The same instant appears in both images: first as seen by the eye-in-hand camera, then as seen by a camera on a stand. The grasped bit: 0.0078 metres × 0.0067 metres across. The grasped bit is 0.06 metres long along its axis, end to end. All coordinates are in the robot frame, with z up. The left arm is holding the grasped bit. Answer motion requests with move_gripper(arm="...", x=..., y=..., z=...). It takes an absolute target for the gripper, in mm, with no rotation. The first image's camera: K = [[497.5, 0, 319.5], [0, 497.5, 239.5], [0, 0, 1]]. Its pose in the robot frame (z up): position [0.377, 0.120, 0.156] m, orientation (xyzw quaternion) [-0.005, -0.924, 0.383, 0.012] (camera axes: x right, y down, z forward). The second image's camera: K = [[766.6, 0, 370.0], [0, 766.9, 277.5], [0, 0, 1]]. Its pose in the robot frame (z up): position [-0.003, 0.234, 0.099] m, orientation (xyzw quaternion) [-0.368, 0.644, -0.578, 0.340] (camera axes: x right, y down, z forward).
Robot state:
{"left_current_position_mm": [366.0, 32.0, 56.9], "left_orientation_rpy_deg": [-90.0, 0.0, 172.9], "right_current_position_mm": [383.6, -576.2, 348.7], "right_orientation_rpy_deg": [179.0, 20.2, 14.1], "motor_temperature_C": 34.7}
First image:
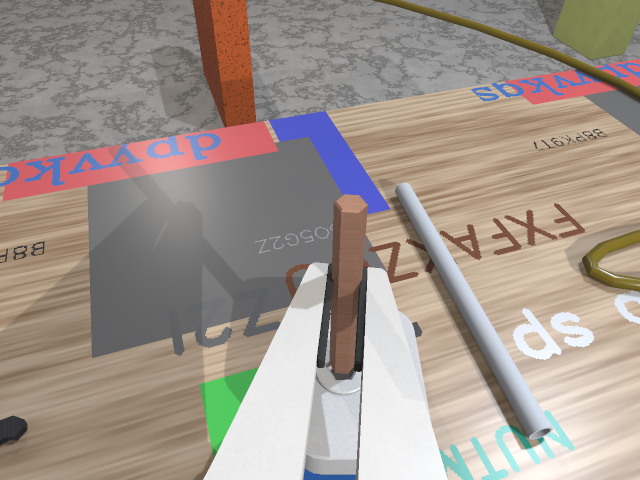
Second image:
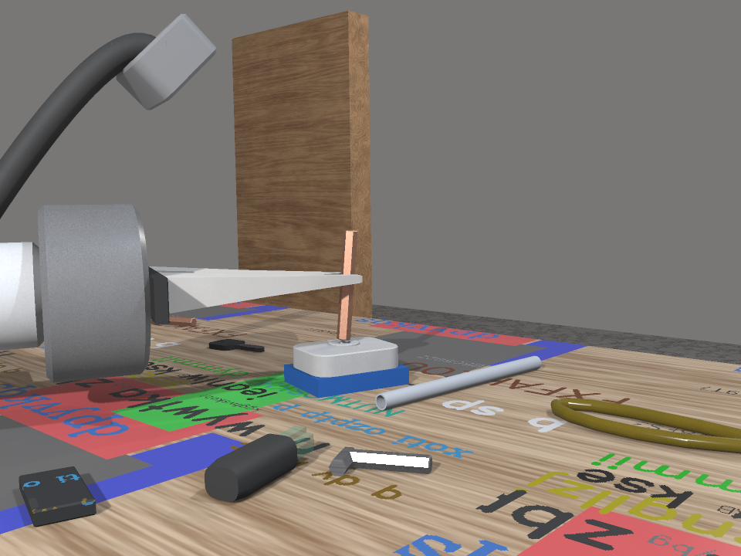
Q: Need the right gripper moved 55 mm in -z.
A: move_gripper(arm="right", x=383.6, y=-576.2, z=293.7)
